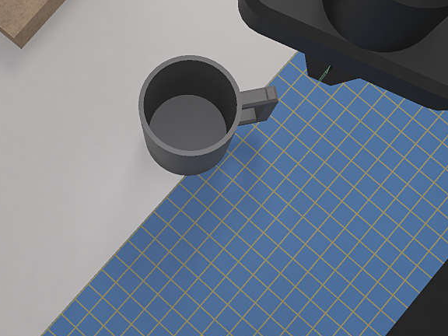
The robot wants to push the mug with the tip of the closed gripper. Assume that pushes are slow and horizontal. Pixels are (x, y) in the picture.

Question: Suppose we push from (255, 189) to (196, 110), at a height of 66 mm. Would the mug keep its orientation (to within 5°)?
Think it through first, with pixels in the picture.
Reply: In the picture, it goes mostly up.
The center of mass is at (196, 120). Projected to the push's height, it's at (197, 113).
The push's line passes through the center of mass.
Pushing up, through the center of mass, slides it with almost no turn.
Answer: Yes.
